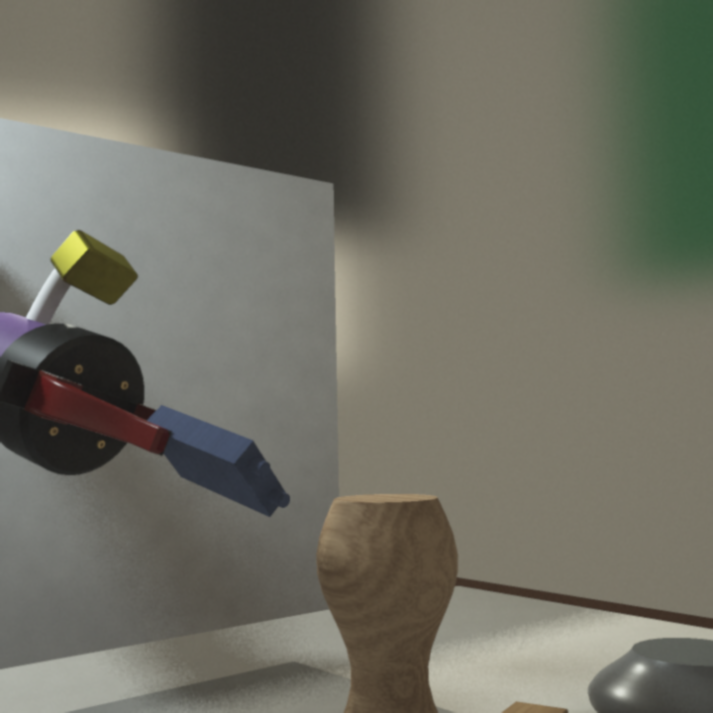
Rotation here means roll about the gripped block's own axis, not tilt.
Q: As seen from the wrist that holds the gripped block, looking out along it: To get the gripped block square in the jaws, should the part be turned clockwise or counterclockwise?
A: clockwise
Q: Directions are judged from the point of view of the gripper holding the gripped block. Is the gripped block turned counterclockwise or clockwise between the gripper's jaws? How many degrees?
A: 28 degrees counterclockwise
